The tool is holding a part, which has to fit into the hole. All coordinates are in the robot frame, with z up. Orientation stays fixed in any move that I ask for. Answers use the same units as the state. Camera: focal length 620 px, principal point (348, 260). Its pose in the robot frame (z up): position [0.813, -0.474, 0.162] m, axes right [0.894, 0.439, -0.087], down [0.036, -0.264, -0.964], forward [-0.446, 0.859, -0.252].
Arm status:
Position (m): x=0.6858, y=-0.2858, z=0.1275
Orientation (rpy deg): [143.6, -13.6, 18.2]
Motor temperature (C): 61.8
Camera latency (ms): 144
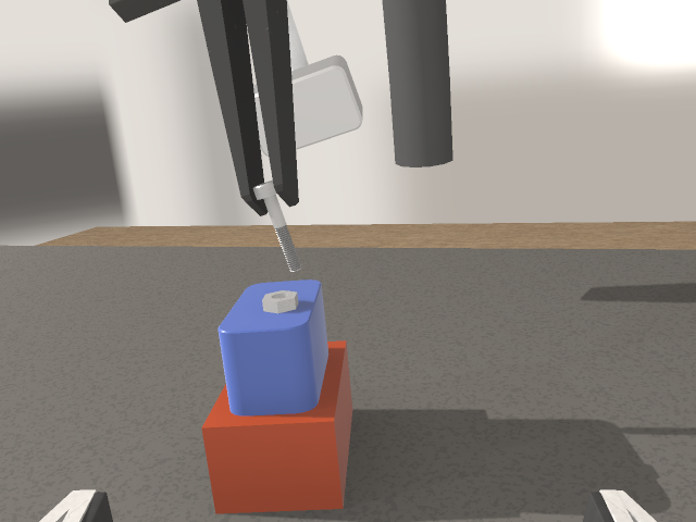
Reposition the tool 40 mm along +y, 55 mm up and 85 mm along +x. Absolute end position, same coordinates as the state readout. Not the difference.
x=0.7708, y=-0.2458, z=0.1825
